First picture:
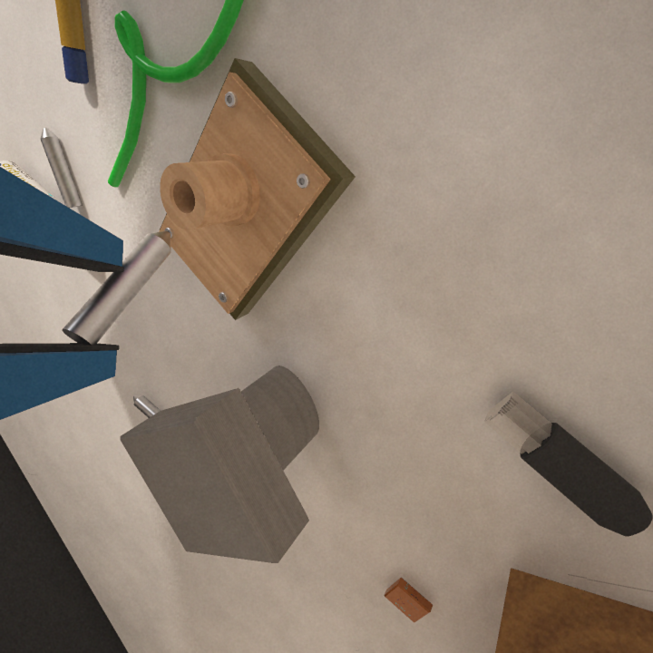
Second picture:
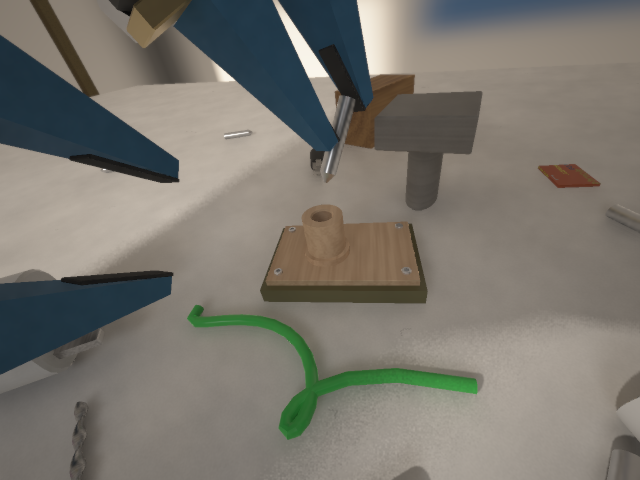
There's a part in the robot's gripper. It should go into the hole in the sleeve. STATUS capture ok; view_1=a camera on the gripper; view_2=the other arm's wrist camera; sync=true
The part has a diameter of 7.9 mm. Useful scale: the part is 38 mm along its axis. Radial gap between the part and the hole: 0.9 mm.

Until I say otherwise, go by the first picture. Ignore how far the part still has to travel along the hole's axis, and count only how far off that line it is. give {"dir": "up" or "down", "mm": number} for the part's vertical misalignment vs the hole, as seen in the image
{"dir": "down", "mm": 9.2}

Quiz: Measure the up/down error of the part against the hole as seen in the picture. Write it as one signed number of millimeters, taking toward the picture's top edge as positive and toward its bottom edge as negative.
-9.2 mm

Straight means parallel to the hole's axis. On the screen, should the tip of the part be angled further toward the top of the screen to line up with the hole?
No

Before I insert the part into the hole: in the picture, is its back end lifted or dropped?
Dropped

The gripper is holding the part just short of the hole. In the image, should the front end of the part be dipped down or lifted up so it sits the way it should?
down

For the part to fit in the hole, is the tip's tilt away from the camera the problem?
No

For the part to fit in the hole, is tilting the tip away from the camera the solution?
Yes

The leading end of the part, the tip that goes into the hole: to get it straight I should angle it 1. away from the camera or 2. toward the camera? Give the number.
1

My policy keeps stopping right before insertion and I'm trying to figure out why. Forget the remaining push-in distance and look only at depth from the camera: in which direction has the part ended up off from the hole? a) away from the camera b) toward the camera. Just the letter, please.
b

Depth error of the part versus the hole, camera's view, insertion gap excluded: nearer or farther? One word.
nearer
